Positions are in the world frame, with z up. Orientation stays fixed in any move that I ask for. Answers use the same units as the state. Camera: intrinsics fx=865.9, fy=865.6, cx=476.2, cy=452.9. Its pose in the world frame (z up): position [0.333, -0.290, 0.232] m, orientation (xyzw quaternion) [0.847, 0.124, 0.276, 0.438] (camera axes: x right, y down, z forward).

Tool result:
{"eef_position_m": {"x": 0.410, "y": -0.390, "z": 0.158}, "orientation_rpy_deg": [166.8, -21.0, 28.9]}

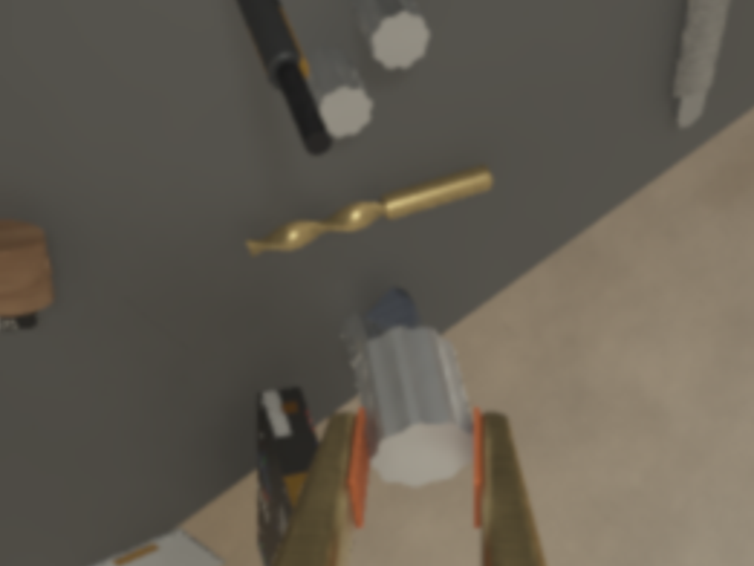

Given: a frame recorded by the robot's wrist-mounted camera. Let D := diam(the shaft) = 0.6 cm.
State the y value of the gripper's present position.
-0.390
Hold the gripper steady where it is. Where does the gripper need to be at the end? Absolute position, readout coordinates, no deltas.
{"x": 0.410, "y": -0.390, "z": 0.158}
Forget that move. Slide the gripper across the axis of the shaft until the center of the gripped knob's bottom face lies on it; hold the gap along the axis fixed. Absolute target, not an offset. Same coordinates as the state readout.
{"x": 0.411, "y": -0.390, "z": 0.158}
